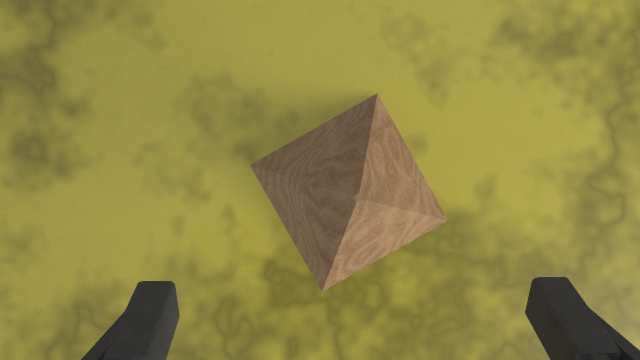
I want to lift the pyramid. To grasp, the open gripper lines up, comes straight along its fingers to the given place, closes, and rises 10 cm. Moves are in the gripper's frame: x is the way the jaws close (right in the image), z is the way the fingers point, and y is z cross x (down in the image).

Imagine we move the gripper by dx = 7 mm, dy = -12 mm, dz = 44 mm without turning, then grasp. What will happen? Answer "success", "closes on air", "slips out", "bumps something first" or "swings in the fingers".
slips out

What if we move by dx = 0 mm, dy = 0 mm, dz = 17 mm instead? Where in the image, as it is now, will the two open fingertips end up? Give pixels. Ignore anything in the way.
(192, 256) and (503, 254)

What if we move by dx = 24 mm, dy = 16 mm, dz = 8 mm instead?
(287, 329) and (598, 325)
